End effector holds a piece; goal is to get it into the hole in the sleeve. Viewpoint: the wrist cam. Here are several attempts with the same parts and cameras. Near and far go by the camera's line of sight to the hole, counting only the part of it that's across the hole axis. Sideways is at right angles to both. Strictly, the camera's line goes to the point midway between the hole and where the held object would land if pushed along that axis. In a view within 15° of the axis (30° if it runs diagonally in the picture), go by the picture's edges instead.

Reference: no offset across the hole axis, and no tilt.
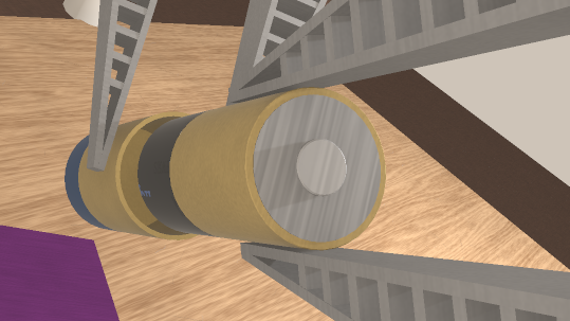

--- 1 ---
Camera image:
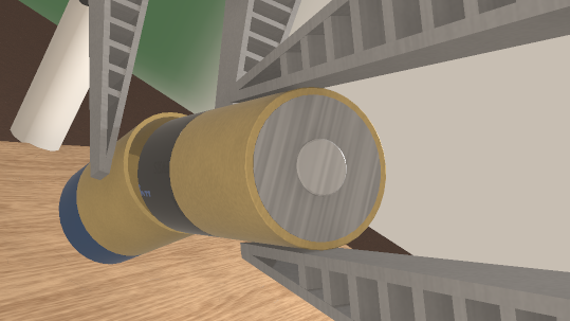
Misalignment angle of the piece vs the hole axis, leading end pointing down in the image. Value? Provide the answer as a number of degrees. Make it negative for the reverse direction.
-10.2
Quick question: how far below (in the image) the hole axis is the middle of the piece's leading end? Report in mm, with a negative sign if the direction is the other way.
+2.3
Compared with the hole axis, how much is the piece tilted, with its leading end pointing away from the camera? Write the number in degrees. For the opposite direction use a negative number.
+11.0
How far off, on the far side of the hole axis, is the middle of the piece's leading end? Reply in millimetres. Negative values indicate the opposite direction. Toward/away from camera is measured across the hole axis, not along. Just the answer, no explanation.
-6.3
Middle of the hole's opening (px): x=180, y=171
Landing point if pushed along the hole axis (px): x=169, y=186

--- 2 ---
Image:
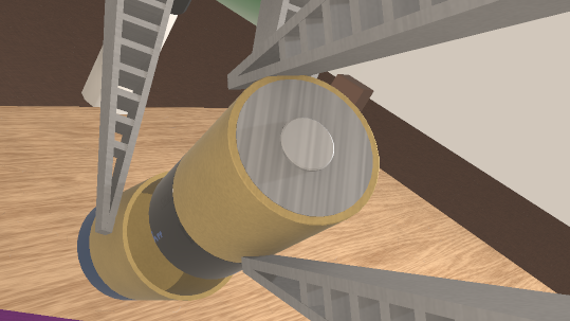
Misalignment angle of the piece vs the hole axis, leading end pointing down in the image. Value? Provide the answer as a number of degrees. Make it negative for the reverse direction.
+8.7
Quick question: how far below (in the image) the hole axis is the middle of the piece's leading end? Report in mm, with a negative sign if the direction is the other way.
-2.3
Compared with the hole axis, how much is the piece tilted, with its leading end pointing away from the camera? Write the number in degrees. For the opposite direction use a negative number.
+0.8
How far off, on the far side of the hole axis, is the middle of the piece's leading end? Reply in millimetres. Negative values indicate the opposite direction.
+1.9
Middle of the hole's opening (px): x=184, y=233
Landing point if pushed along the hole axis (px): x=187, y=224

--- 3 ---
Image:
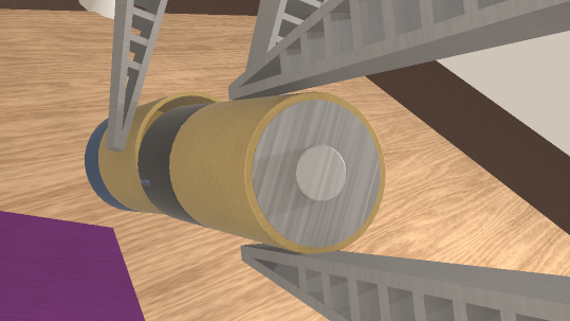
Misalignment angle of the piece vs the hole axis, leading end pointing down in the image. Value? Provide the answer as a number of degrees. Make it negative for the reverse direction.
-4.1
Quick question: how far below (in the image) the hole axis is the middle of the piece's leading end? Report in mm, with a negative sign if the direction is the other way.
+2.7
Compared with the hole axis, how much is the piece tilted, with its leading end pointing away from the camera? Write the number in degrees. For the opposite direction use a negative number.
-0.7
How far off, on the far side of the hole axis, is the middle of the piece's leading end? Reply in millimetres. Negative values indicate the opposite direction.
-6.8
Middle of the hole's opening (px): x=194, y=153
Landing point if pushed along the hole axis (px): x=175, y=164

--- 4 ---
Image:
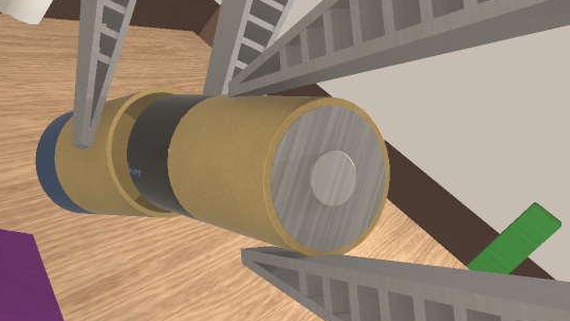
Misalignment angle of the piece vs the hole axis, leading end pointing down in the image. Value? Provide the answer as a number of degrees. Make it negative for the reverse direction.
-8.1
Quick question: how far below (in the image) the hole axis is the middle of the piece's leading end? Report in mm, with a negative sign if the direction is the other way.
+0.5
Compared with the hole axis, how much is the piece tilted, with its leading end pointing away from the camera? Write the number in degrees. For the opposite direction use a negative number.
+1.9
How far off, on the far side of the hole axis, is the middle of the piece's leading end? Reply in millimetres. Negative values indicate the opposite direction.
-0.6
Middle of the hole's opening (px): x=165, y=151
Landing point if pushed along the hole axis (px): x=163, y=153

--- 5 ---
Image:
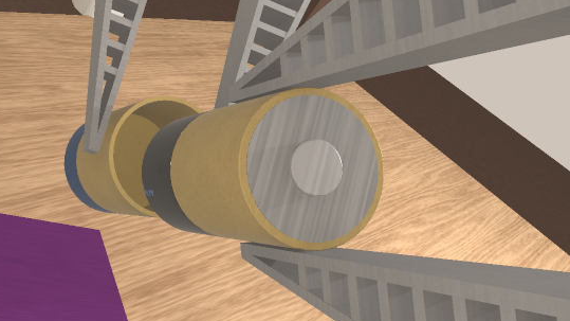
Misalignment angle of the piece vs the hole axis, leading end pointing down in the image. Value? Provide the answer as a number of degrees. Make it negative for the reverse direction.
0.0
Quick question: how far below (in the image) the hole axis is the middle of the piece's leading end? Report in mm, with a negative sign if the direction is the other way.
+5.9
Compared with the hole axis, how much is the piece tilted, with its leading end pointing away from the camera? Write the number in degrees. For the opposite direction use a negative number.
+1.3
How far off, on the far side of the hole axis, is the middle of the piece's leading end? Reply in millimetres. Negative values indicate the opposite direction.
+0.3
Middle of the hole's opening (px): x=167, y=156
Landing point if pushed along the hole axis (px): x=170, y=175
